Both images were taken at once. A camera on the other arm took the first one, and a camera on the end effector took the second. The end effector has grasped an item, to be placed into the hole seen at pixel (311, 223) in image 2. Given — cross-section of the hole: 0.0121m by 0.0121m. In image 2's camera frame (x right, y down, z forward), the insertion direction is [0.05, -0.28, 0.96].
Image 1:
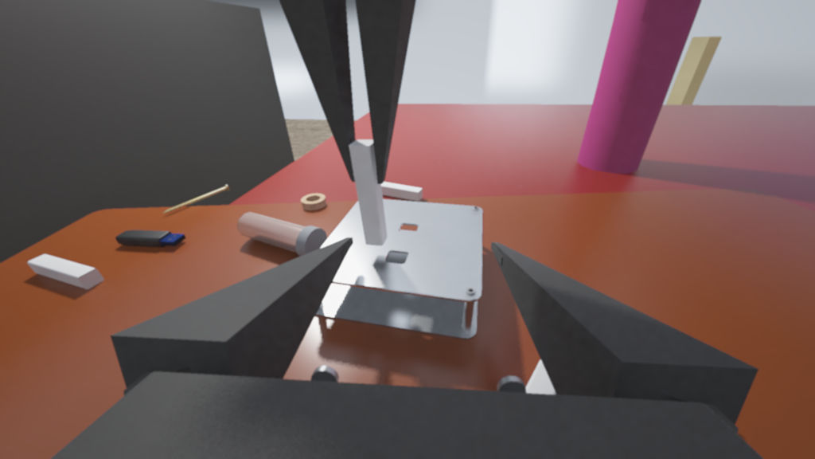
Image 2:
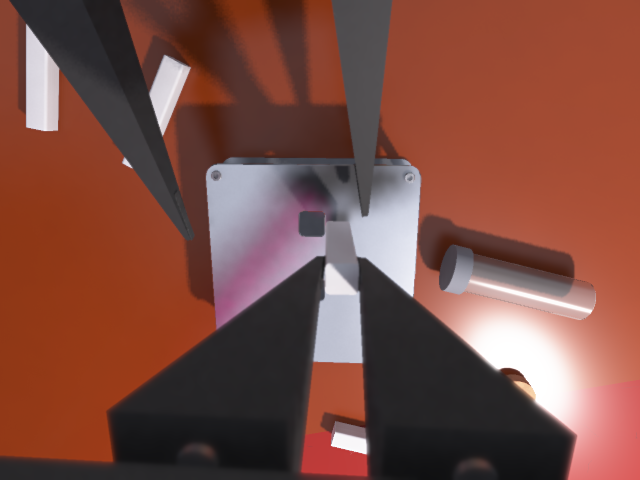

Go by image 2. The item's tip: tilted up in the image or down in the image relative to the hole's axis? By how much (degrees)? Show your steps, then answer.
Tip at [337, 233]
50 mm back along its center line: [341, 271]
If it were straight, that would be at [335, 271]
The difference has a component of 0.1 px down in the image
At about 2.73 px/mm, that's 0.1 / 2.73 = 0.0 mm
Its tail end leans asin(0.0 / 50) = 0° that way
Answer: 0 degrees
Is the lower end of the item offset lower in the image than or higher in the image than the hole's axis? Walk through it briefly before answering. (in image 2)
Tip at [337, 233], hole at [311, 223]
Gap along the axis ≈ 9.1 mm
Pushed straight in, it lands at [338, 228]
Its miss has a component of 3.7 px down in the image
Scale that way ≈ 2.06 px/mm
Offset = 3.7 / 2.06 = 1.8 mm
Answer: Lower
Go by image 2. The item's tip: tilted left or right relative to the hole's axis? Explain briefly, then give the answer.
Tip at [337, 233]
50 mm back along its center line: [341, 271]
If it were straight, that would be at [335, 271]
The difference has a component of 6.2 px right
At about 2.9 px/mm, that's 6.2 / 2.9 = 2.1 mm
Its tail end leans asin(2.1 / 50) = 2° that way, so its tip points left
Answer: Left
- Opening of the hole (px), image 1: [396, 256]
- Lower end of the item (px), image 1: [376, 240]
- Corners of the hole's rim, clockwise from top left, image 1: [389, 249], [408, 251], [404, 264], [384, 261]
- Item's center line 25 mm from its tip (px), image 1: [371, 202]
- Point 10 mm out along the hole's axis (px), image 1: [396, 242]
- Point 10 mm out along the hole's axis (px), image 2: [310, 229]
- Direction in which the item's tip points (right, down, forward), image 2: [0.01, -0.28, 0.96]
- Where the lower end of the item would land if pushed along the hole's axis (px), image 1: [377, 252]
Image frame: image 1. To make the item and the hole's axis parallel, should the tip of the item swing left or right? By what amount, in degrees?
2 degrees left
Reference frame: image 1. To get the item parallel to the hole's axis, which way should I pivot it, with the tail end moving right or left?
Right
